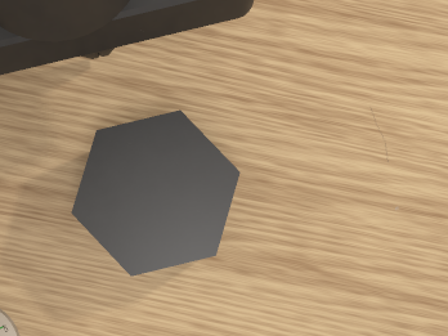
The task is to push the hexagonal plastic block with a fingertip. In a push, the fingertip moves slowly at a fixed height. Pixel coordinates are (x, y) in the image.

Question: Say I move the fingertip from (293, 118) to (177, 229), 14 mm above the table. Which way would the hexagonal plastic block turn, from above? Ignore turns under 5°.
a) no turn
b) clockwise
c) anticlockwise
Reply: b
